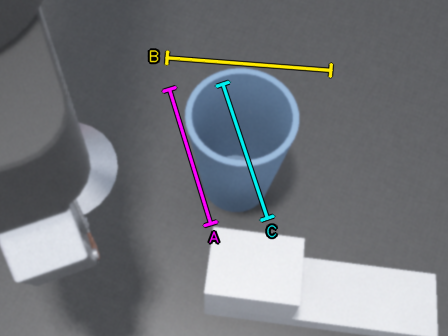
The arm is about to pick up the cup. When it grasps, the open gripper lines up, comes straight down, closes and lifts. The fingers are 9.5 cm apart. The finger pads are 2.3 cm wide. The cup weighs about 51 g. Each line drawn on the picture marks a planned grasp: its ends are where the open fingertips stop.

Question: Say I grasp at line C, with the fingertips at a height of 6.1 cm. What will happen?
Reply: It's held firmly, and lifts cleanly.
